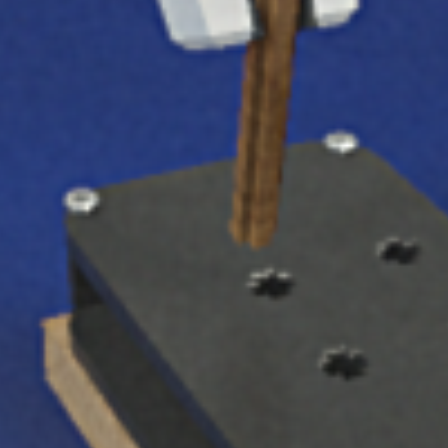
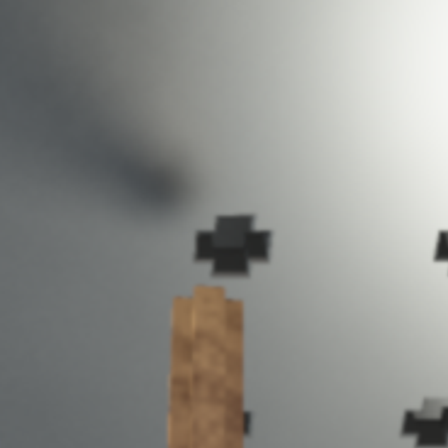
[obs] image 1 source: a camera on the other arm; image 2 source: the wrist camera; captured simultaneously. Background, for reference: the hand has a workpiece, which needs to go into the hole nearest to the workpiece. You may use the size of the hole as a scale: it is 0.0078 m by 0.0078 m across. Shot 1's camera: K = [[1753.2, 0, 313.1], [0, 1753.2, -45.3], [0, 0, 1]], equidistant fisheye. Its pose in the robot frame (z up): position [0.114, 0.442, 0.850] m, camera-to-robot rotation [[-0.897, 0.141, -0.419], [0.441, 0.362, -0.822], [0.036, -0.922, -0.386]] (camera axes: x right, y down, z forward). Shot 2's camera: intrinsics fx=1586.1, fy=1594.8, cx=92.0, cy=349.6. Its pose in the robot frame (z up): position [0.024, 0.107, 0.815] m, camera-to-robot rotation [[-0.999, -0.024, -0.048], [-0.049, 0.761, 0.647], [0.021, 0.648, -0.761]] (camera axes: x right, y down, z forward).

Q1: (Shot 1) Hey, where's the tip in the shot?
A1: [253, 234]
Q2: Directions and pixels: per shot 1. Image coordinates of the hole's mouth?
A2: [272, 285]
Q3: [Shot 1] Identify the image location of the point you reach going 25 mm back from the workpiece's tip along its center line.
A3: [262, 129]
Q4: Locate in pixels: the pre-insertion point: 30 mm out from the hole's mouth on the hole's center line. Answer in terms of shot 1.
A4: [277, 136]
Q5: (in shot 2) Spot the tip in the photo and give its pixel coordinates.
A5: [207, 304]
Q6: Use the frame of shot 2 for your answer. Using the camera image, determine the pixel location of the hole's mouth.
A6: [233, 246]
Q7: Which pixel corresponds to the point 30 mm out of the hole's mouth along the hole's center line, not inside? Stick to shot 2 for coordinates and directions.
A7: [261, 439]
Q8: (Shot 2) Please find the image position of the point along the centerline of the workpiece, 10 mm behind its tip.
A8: [206, 385]
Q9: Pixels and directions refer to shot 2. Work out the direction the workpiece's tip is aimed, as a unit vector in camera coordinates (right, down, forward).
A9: [0.05, -0.81, 0.58]
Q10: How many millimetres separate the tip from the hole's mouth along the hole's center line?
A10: 11.0 mm
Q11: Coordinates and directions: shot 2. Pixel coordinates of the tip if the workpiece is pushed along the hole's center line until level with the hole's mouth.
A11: [199, 240]
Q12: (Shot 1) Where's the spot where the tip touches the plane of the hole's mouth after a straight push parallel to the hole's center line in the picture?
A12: [252, 287]
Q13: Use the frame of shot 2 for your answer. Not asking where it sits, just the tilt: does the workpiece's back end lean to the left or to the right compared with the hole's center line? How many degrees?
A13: 6.5 deg left
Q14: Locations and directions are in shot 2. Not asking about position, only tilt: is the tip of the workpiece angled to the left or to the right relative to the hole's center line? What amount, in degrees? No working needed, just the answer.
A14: 6.5 deg right
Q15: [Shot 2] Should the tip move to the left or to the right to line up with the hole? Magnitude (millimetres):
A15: 3.5 mm right
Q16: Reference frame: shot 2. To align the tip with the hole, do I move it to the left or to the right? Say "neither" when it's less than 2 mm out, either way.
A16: right
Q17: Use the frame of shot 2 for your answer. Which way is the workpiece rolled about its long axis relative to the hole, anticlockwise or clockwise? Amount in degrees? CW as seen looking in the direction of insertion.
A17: 0.0 deg
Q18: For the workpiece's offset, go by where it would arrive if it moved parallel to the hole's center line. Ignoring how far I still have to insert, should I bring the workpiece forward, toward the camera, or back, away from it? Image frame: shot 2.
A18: I should bring it back.
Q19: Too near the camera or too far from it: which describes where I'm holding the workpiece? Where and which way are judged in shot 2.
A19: Too near the camera.
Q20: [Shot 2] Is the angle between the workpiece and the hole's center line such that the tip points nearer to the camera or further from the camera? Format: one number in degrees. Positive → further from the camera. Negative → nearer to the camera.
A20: -13.3
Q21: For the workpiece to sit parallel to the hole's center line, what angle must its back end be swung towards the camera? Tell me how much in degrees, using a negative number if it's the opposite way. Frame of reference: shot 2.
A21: 13.3
